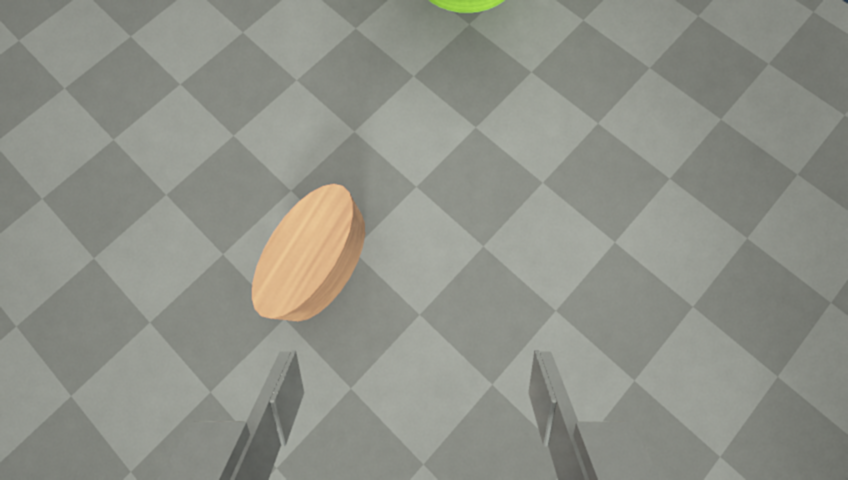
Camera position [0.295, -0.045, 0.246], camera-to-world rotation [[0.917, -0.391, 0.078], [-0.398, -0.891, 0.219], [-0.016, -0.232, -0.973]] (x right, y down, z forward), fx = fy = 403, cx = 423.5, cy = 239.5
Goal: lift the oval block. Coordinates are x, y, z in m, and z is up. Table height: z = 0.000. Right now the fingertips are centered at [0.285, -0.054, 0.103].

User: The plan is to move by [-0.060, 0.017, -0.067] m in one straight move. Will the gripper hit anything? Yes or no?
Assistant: No

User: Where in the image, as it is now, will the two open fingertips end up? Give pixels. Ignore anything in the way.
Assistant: [218, 378] and [374, 378]

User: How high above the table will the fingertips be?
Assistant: 0.036 m
